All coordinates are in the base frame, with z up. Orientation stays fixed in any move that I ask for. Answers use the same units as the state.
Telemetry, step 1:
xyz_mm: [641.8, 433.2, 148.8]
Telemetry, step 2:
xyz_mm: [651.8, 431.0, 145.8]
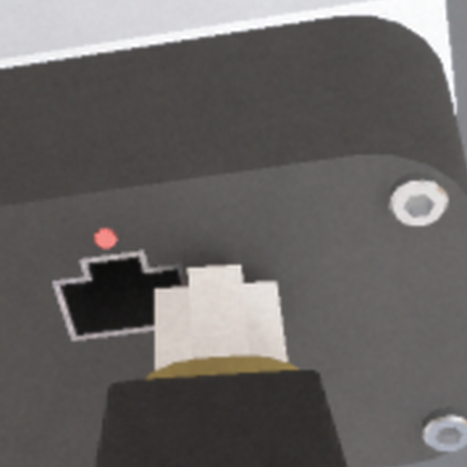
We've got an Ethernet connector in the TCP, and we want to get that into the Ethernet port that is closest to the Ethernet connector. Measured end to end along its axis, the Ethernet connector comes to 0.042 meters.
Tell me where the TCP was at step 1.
[641.8, 433.2, 148.8]
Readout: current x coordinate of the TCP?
651.8
